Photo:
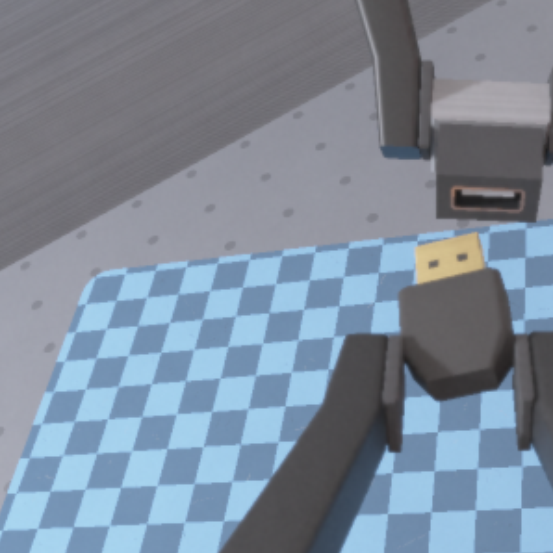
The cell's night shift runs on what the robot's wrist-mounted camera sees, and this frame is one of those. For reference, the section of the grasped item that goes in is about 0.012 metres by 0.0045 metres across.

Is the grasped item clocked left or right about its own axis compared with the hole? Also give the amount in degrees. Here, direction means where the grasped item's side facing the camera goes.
16° left

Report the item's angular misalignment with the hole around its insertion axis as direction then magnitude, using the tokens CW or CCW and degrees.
CCW 16

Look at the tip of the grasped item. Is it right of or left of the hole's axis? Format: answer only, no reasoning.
left

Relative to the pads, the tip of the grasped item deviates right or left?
left

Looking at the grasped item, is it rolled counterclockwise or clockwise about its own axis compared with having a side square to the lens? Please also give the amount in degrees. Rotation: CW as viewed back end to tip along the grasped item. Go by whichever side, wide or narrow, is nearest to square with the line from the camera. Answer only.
10° counterclockwise

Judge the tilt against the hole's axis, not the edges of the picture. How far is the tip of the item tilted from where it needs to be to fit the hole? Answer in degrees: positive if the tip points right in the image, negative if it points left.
-6°

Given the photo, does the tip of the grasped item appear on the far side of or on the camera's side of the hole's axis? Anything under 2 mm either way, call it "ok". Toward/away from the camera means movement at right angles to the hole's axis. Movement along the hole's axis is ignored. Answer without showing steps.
far side

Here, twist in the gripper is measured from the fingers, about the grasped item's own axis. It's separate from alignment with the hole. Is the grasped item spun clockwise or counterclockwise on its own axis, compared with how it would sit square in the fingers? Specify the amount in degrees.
14° counterclockwise

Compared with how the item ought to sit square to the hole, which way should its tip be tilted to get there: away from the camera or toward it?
Toward it

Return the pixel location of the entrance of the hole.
[487, 199]

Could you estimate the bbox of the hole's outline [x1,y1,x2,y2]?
[453, 188, 522, 210]

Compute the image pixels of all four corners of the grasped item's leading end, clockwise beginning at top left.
[414, 246], [477, 230], [483, 247], [420, 262]

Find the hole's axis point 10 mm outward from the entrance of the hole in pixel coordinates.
[486, 241]

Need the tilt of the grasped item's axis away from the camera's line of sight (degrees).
44

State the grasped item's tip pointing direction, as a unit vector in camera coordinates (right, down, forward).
[-0.09, -0.80, 0.60]

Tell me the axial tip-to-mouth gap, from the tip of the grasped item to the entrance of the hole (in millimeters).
8.1

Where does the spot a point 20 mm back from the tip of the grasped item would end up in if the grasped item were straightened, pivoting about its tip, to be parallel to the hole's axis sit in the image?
[444, 337]

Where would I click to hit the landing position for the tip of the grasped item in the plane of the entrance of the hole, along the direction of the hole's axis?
[450, 213]

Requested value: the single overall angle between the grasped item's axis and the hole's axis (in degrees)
9
